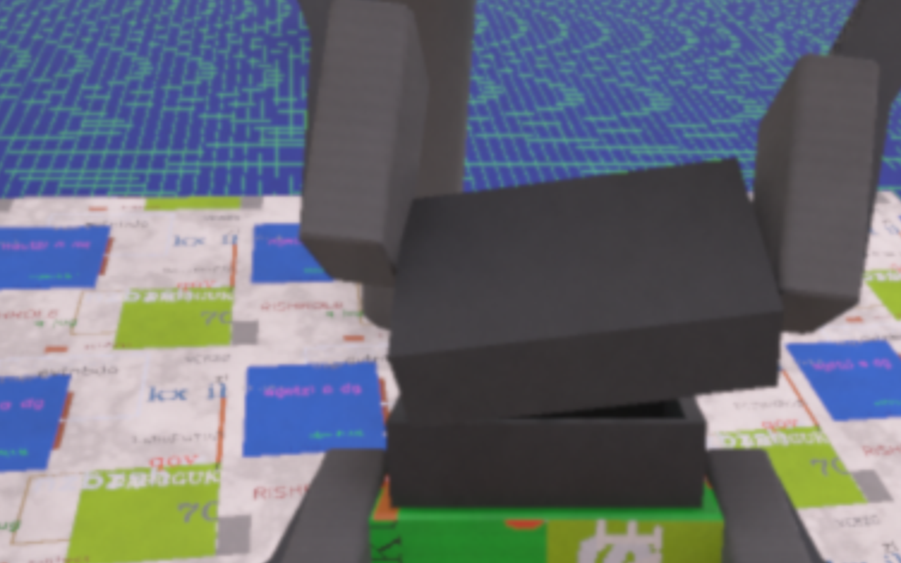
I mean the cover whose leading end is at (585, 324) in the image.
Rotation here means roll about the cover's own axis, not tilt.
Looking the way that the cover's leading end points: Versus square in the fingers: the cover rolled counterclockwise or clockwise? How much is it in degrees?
6° counterclockwise
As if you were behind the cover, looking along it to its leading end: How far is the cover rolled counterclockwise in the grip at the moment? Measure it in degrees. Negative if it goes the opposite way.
6
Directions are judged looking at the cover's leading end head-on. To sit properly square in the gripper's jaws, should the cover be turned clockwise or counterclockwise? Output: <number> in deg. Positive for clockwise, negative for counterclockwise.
-6
